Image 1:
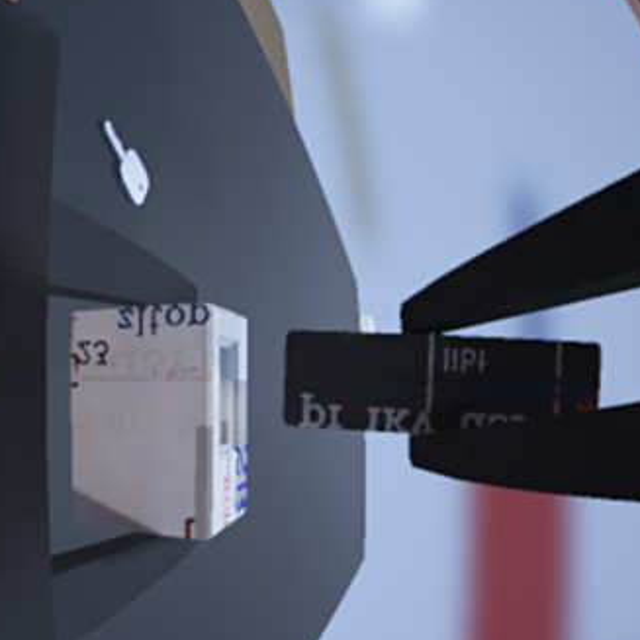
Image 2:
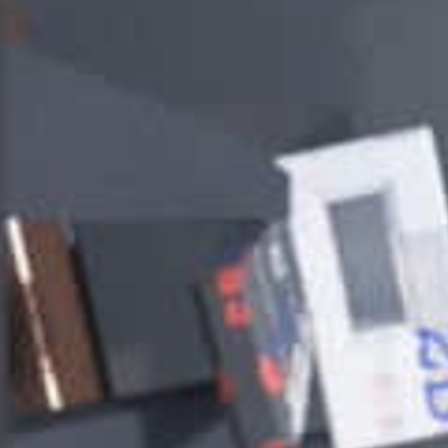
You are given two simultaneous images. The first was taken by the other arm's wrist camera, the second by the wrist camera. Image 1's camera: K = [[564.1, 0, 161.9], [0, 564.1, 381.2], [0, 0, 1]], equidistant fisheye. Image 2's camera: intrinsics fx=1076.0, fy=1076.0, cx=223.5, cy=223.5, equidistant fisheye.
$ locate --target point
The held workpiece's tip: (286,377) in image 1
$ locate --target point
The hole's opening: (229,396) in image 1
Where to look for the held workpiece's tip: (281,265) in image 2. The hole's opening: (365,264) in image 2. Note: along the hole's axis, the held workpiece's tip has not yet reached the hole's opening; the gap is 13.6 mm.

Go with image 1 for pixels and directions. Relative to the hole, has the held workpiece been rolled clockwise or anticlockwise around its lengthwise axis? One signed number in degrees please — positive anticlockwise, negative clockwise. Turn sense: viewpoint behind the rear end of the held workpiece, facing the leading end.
+2.5

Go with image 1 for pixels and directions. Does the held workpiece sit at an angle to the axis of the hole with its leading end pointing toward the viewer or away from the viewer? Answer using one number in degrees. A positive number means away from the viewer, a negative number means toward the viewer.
+0.1

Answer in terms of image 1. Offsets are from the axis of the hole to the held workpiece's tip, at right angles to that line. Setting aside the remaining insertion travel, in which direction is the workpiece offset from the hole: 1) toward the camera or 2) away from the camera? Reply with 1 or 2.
1

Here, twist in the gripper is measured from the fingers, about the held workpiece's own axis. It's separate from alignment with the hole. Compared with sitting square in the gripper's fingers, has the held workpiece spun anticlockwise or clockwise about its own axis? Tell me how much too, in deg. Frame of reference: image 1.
14.3° anticlockwise

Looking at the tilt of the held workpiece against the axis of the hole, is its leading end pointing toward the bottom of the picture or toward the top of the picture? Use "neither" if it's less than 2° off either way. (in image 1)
Up

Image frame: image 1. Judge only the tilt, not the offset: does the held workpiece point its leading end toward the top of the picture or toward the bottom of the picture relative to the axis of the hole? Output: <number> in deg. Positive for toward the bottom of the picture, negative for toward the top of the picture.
-2.7

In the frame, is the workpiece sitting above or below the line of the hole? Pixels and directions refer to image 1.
Above

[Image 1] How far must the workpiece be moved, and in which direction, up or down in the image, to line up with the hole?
3.5 mm down
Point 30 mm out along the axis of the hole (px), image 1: (386,397)
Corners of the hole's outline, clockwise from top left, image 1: (222,344), (236,347), (235,444), (221,448)
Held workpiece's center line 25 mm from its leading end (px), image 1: (435,384)
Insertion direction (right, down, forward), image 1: [-0.90, 0.00, 0.43]
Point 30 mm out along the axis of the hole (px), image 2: (368,292)
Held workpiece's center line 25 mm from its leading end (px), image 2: (267,301)
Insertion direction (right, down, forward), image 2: [0.12, -0.07, 0.99]
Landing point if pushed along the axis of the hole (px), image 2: (288,254)
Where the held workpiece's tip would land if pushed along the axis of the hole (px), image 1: (210,377)

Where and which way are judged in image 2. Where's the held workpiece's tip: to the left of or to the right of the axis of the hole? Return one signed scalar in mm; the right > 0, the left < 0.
-10.9
